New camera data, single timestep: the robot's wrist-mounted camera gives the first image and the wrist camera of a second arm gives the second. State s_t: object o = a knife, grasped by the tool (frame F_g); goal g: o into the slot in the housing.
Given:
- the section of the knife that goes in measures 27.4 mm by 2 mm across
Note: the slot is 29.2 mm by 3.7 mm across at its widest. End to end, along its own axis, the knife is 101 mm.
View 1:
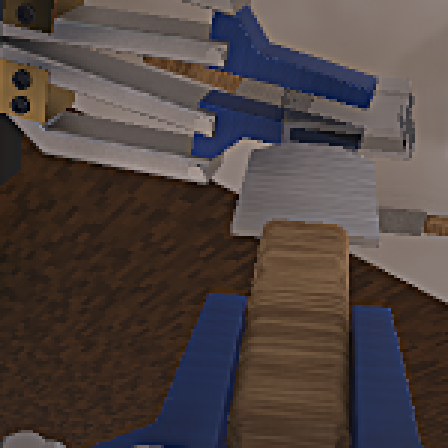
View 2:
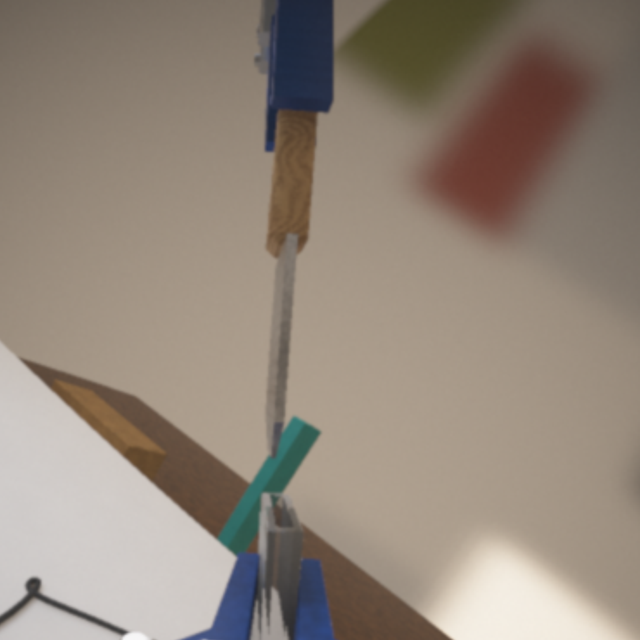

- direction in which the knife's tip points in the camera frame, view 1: [0.02, -0.48, 0.88]

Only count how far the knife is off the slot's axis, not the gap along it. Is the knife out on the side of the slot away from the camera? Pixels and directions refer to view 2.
No

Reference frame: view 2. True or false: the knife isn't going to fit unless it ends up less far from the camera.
False
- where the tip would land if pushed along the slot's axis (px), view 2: x=266, y=518
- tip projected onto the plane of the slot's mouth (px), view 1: x=315, y=123
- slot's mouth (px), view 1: x=347, y=140
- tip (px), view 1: x=313, y=146
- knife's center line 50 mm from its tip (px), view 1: x=304, y=253
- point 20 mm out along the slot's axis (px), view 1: x=348, y=174
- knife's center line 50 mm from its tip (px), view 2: x=287, y=225
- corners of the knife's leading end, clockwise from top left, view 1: x=288, y=142, x=338, y=146, x=338, y=150, x=288, y=146

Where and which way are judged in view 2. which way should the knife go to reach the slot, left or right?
right

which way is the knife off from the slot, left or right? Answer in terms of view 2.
left
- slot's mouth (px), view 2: x=280, y=509
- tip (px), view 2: x=271, y=453

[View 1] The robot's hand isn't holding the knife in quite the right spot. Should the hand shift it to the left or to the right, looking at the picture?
It should shift it to the right.

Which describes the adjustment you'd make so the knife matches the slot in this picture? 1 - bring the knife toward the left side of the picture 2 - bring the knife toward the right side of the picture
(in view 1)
2
